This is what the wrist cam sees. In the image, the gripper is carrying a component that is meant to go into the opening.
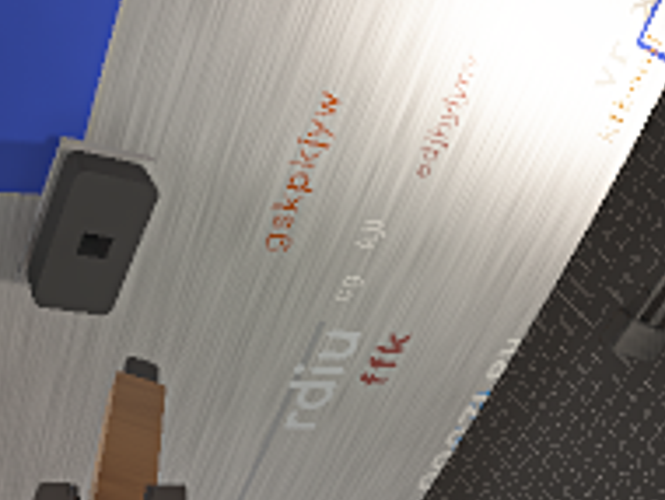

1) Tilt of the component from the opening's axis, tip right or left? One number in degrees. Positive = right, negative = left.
17
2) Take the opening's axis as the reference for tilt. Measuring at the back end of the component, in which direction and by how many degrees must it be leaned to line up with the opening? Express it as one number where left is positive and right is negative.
-17°
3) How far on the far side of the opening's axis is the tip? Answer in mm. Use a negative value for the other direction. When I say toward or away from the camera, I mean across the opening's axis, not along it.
1.0
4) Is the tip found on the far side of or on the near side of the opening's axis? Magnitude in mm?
far side, 1.0 mm
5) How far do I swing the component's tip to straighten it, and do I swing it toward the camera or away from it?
13°, toward the camera
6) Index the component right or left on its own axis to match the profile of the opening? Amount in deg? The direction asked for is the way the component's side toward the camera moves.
Can't tell exactly from this view: probably between 22 degrees left and 13 degrees right. I'd look again from closer, or from another side.
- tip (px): (140, 364)
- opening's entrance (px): (94, 246)
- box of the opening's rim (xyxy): [75, 232, 113, 259]
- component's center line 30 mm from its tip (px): (126, 461)
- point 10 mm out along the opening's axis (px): (103, 267)
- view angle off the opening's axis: 33 degrees
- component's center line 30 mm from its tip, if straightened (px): (185, 471)
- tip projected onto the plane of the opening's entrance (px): (93, 250)
